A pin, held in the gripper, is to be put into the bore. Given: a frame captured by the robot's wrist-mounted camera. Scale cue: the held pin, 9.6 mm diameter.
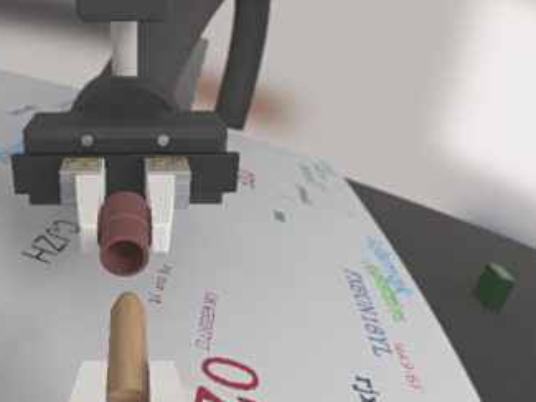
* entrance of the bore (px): (124, 257)
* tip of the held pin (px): (128, 299)
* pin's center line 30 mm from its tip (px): (127, 378)
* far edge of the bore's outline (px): (124, 273)
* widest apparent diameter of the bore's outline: 40 px
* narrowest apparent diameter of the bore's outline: 33 px
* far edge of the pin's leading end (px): (128, 307)
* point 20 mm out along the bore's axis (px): (124, 295)
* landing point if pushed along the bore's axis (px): (128, 263)
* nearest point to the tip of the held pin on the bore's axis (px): (124, 292)

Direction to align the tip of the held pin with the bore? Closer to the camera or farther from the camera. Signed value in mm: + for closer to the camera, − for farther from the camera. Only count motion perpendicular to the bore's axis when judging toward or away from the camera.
2.5

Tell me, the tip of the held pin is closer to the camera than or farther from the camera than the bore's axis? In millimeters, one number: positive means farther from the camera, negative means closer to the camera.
2.5

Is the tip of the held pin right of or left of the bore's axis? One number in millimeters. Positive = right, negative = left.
1.1
